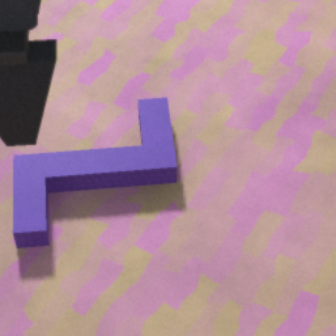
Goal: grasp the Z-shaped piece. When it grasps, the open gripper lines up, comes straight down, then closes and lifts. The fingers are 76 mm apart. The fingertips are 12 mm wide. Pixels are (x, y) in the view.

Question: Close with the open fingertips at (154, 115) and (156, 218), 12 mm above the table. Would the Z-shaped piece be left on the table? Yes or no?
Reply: Yes
